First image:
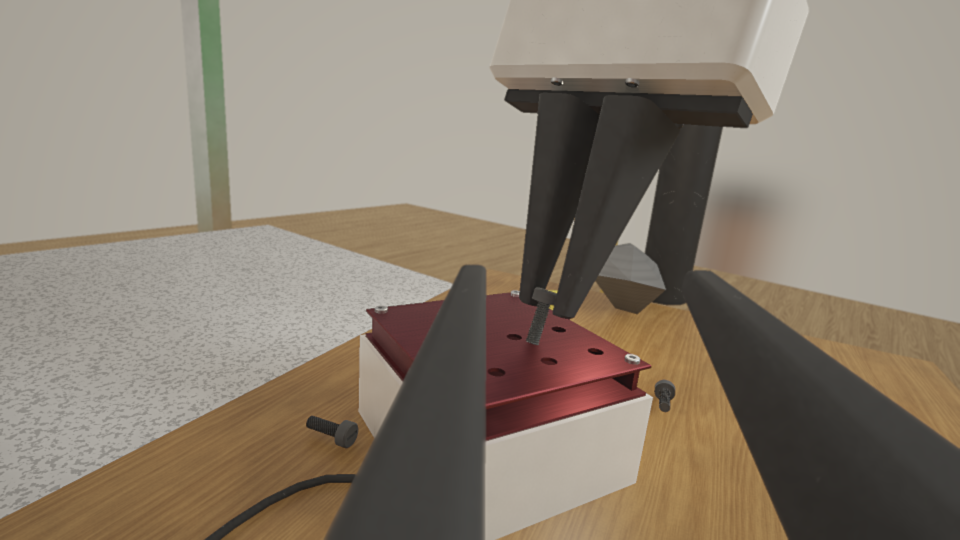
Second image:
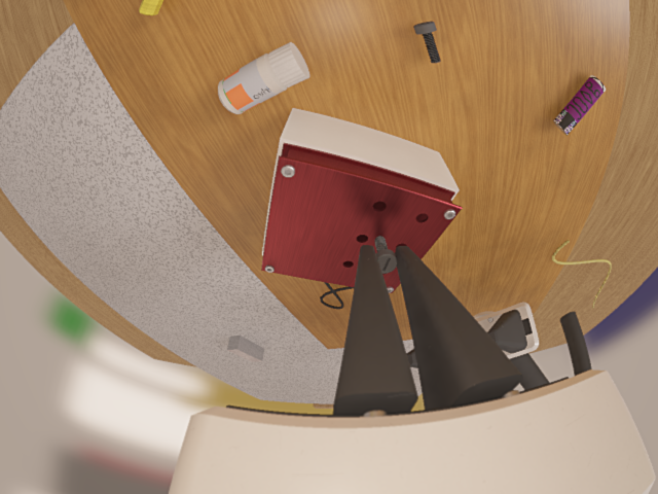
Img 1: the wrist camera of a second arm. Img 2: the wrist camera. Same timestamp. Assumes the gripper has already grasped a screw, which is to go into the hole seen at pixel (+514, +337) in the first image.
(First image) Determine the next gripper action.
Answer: Swing the screw's tail end 11.1° left and 13.8° toward the camera, pivoting on its leading end. Shift the screw 8 mm left and 6 mm away from the camera. Then guide it straight in.
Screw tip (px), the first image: [531, 342]
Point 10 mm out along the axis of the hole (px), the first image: [516, 315]
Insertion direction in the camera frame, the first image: [-0.08, 0.96, 0.28]
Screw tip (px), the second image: [379, 240]
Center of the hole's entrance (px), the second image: [362, 238]
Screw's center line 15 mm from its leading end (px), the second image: [383, 255]
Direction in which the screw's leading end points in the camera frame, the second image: [0.02, -0.53, 0.85]
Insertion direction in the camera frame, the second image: [0.03, -0.76, 0.65]
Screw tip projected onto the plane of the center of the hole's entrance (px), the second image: [379, 239]
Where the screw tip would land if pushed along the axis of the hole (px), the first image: [531, 344]
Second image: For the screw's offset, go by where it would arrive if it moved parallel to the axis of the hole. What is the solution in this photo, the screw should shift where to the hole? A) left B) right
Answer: A
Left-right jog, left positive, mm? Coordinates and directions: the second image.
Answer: 10 mm
